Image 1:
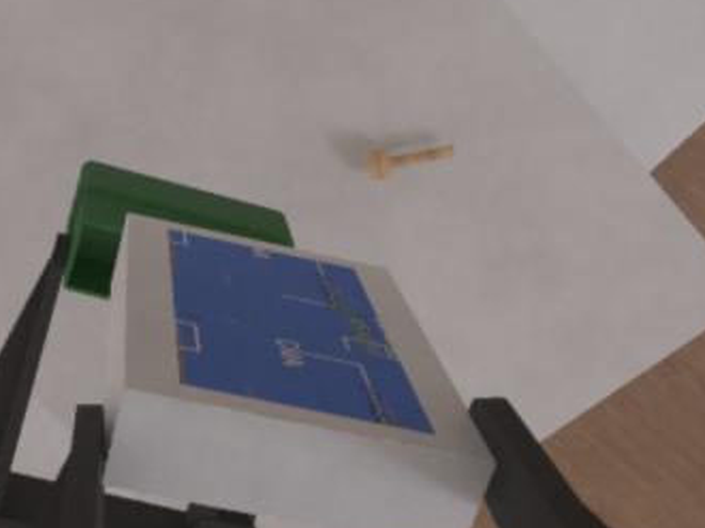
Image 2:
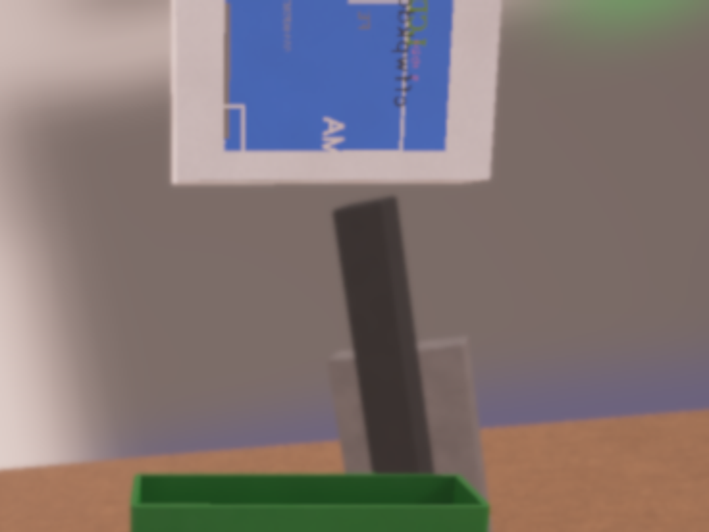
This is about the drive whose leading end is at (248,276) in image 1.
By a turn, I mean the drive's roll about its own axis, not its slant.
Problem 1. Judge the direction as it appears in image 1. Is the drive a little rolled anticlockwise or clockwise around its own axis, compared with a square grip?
Clockwise

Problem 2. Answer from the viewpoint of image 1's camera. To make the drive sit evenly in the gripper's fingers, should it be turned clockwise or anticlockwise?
Anticlockwise

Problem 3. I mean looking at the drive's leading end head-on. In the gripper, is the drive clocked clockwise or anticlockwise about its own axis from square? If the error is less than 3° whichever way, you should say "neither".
Anticlockwise
